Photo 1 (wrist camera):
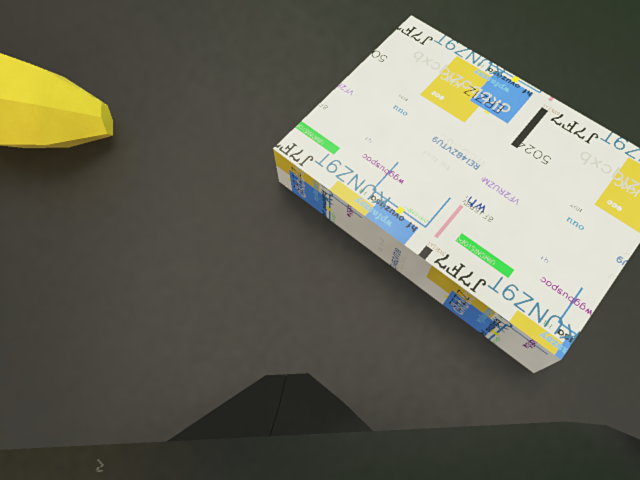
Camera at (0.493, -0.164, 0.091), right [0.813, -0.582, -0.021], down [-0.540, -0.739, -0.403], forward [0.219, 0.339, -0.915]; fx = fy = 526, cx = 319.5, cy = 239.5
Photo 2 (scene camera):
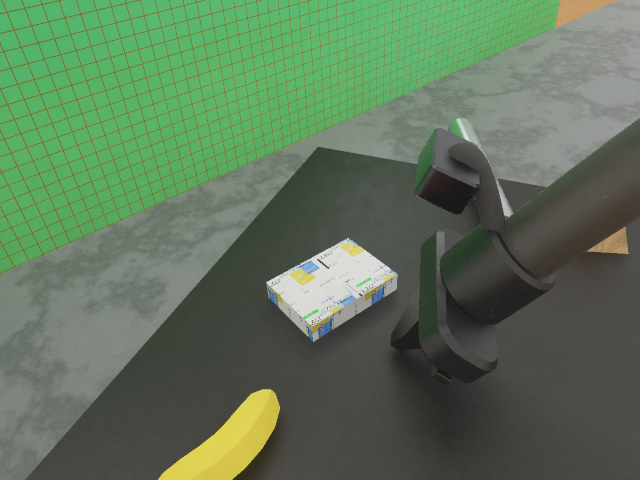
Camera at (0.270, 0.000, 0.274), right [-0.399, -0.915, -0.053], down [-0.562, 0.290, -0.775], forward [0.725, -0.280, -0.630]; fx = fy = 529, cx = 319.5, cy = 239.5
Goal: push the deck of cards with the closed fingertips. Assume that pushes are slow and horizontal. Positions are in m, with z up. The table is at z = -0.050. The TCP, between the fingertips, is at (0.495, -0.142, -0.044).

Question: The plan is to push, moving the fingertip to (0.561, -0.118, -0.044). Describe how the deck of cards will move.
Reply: It slides, and turns clockwise by about 10° (seen from above).
